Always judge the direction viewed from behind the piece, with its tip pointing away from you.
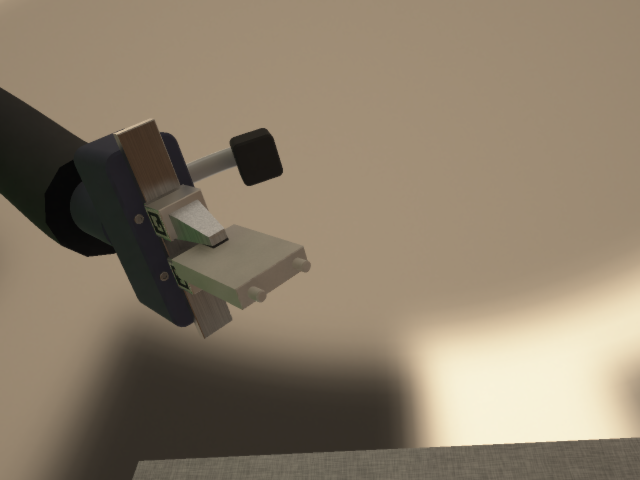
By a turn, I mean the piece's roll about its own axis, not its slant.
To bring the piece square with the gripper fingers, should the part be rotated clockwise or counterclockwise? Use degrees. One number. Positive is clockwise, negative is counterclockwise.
0
